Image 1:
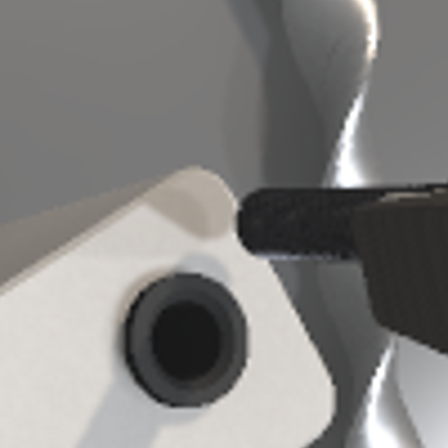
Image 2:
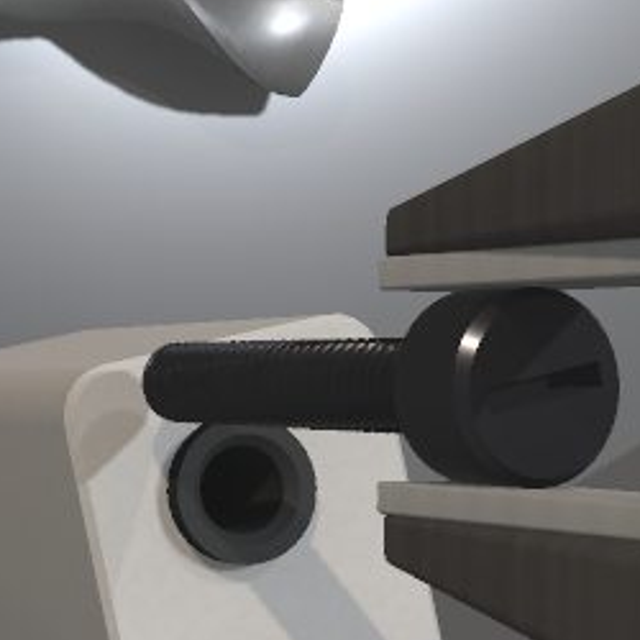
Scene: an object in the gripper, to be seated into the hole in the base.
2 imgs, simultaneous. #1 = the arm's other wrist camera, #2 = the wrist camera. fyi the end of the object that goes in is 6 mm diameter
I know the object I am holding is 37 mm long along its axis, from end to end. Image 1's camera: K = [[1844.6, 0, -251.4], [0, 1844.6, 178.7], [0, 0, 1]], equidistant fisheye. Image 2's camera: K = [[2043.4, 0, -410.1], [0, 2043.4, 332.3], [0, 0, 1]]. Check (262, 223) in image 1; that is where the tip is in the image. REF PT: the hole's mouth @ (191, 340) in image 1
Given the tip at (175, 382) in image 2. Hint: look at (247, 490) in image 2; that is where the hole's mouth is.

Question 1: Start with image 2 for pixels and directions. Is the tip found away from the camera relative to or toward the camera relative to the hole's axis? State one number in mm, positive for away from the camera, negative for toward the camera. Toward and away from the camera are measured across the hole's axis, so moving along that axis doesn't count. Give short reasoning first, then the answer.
Image 2: tip at (175, 382), hole at (247, 490)
Image 1: tip at (262, 223), hole at (191, 340)
Let g be the gap along the axis, d the offset away from image 2's camera, and s the offset downward in image 2
s ≈ -7.7 mm
In image 2 it looks -5.7 mm out along the axis: 0.46 g + 0.89 d + 0.05 s = -5.7
In image 1 it looks -8.8 mm across the axis (down is positive): 0.99 d + 0.16 s = -8.8
Solving: g = 3.2 mm, d = -7.6 mm
Answer: -7.6
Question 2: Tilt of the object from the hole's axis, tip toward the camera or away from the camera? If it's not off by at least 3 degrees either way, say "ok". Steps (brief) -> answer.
Tip at (175, 382)
30 mm back along its center line: (461, 386)
If it were straight, that would be at (403, 382)
The difference has a component of 61.1 px away from the camera
At about 15.66 px/mm, that's 61.1 / 15.66 = 3.9 mm
Its back end leans asin(3.9 / 30) = 7° that way, so its tip points toward the camera
Answer: Toward
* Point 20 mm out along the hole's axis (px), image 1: (320, 322)
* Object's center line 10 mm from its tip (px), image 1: (330, 224)
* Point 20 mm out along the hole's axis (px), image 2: (394, 506)
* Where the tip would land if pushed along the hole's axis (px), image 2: (155, 382)
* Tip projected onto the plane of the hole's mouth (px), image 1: (243, 228)
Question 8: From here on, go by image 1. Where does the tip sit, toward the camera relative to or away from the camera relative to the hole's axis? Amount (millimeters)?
Away, 6.9 mm
